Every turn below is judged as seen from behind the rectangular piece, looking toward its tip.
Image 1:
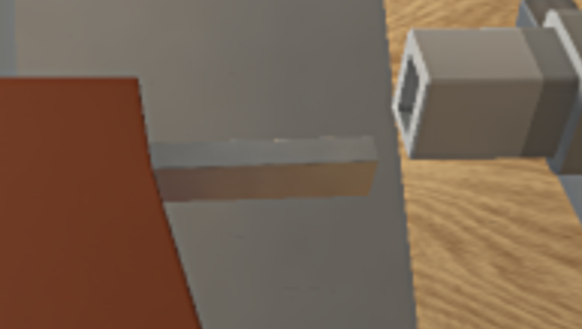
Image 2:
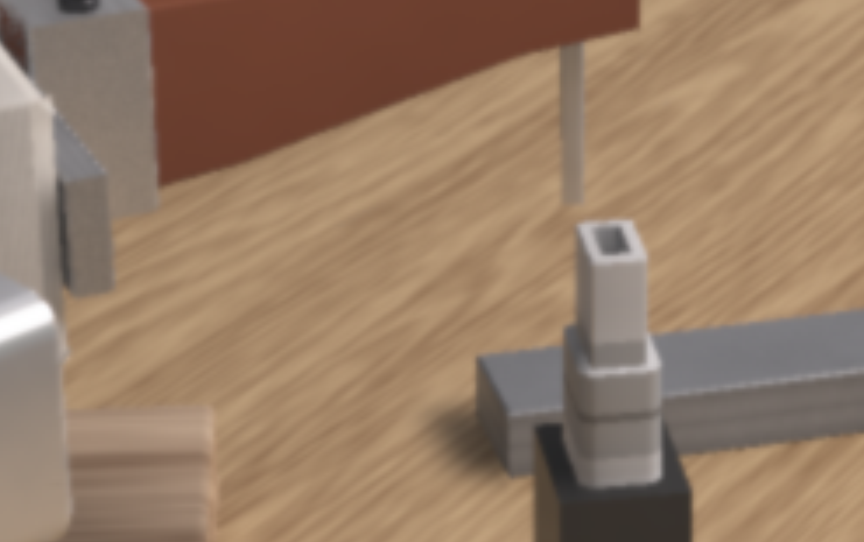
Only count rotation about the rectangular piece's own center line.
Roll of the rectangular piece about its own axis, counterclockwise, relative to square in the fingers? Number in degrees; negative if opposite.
-25

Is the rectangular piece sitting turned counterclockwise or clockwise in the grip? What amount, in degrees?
25° clockwise
